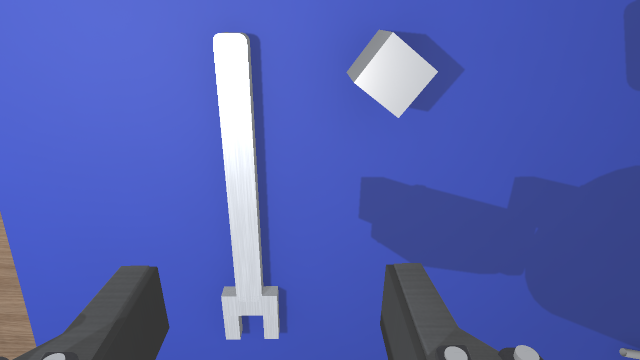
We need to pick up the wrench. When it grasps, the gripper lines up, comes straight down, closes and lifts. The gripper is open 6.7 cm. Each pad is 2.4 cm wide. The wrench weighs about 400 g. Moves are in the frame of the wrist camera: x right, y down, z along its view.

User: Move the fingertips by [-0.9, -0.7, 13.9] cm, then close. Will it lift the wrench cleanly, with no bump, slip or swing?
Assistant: No.
